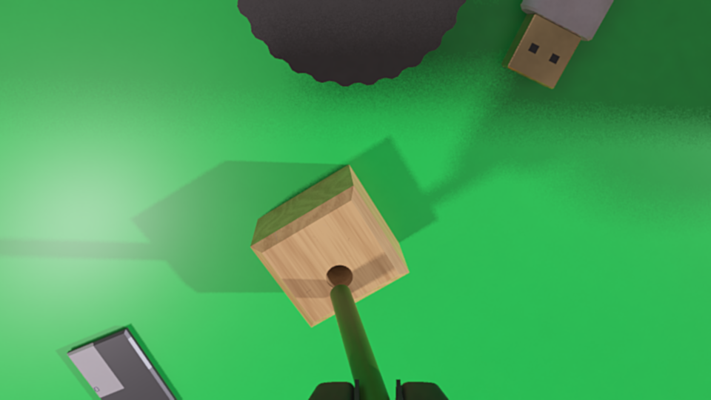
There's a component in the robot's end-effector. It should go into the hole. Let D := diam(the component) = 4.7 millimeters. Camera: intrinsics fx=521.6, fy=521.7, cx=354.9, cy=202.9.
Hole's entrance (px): (339, 277)
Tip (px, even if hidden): (339, 292)
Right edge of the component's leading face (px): (347, 291)
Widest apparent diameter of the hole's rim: 27 px
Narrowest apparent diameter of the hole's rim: 24 px
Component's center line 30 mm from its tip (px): (367, 378)
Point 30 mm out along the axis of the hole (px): (347, 364)
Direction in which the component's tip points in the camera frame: [-0.18, -0.31, 0.93]
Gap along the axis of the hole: 2 mm
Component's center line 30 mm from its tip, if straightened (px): (348, 385)
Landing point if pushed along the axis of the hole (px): (339, 289)
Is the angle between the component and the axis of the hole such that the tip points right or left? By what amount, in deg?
Left, 6°
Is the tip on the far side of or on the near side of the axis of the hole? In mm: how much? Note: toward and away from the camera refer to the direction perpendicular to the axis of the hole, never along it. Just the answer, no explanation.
Far side, 3 mm
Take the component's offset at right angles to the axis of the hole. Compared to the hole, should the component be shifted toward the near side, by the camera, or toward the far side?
Toward the near side, 3 mm.
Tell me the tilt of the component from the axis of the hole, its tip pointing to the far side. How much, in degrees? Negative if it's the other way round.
1
